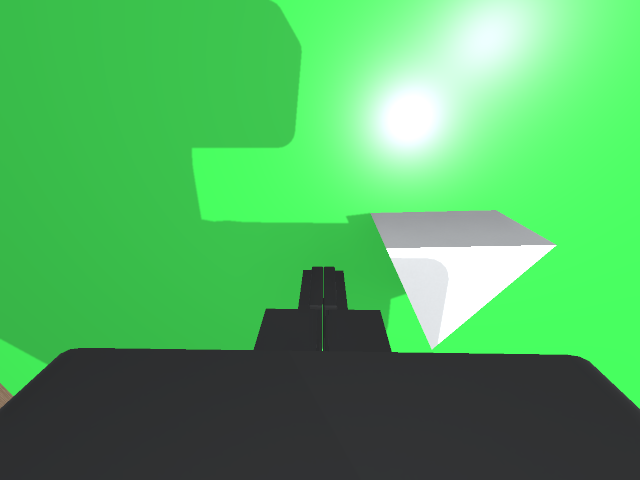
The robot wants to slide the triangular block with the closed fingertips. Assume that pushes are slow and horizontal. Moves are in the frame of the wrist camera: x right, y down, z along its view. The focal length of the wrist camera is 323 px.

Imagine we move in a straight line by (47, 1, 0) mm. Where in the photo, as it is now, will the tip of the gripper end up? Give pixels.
(425, 290)

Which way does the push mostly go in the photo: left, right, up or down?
right

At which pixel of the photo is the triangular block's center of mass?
(437, 259)

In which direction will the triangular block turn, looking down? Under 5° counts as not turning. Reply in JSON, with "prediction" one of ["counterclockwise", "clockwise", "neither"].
{"prediction": "counterclockwise"}

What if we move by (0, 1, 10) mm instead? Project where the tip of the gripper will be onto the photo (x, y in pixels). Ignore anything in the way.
(322, 287)
